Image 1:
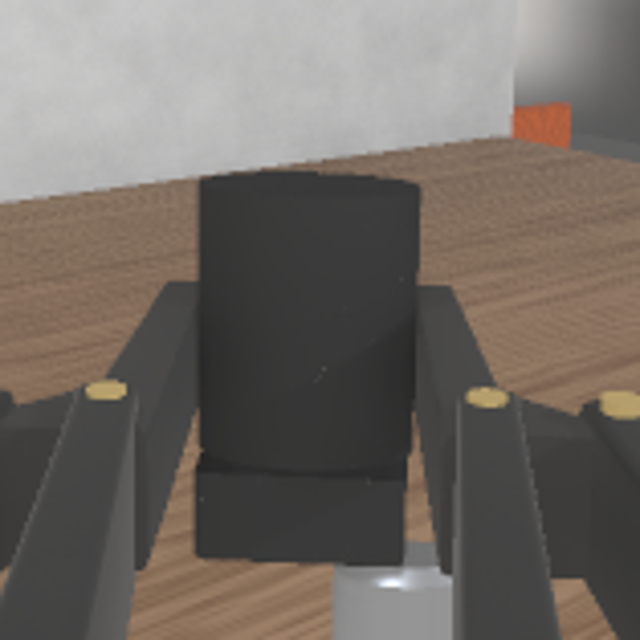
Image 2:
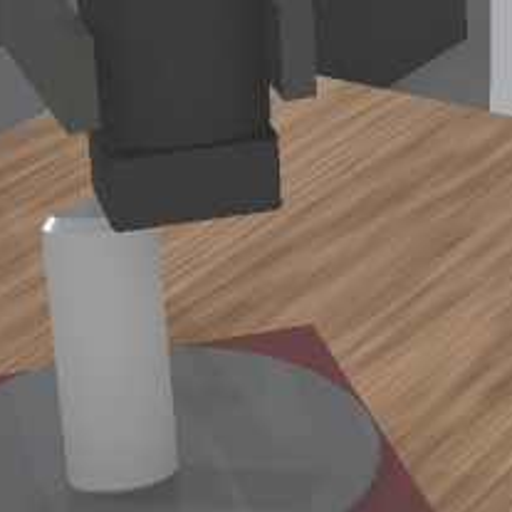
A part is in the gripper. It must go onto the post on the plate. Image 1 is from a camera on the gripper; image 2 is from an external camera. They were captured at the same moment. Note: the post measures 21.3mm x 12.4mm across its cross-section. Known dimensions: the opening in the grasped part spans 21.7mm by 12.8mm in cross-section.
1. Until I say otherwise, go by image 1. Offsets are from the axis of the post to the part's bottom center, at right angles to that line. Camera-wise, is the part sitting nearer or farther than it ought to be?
farther
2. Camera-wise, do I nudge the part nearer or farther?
nearer
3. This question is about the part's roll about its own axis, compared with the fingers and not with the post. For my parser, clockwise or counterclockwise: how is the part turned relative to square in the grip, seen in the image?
clockwise
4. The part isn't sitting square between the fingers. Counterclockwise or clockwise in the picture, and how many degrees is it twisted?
Clockwise, 3°
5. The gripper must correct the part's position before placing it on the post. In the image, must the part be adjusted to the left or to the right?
To the right
